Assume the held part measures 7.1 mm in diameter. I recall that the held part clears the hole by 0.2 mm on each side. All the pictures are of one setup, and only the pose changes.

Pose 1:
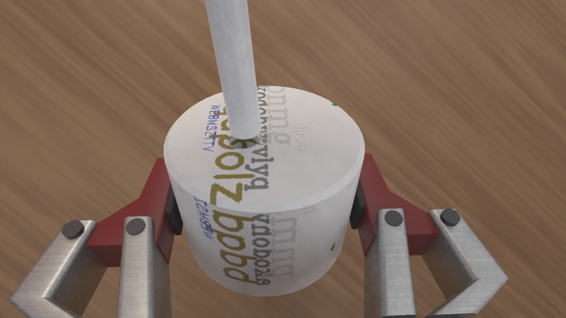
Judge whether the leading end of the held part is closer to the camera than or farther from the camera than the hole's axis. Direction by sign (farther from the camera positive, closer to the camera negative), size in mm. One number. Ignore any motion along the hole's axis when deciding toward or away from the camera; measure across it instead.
-5.4
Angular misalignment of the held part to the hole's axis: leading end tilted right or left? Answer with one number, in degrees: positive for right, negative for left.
4
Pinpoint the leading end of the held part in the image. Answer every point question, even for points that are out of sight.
(245, 129)
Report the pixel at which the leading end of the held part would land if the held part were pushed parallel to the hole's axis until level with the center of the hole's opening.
(247, 150)

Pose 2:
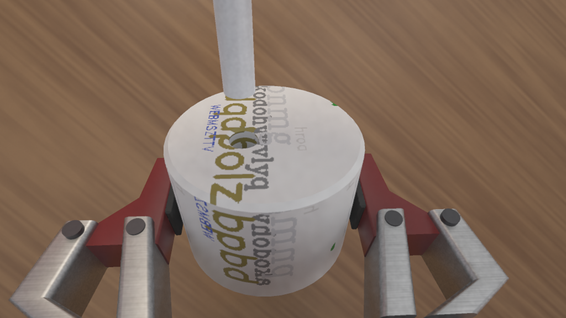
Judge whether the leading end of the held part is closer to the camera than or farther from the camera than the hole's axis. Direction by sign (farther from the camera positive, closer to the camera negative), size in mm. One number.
0.0
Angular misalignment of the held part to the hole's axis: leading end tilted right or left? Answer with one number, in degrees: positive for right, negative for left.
0
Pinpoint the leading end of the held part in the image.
(239, 90)
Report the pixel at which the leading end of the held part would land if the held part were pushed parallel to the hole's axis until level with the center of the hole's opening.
(243, 137)
